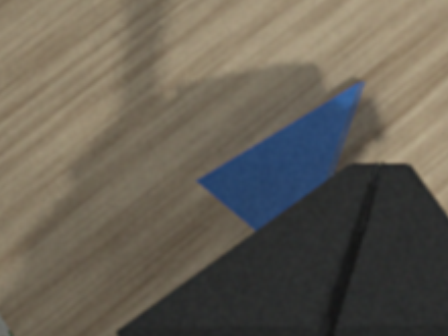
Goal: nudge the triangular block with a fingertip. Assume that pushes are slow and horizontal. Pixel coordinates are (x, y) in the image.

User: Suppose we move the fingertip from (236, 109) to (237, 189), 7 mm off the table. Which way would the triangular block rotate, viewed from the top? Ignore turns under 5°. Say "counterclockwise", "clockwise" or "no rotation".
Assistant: counterclockwise

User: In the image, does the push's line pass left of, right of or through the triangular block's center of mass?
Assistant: Left of it

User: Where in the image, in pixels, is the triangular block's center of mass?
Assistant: (289, 171)

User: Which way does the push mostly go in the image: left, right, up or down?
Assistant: down
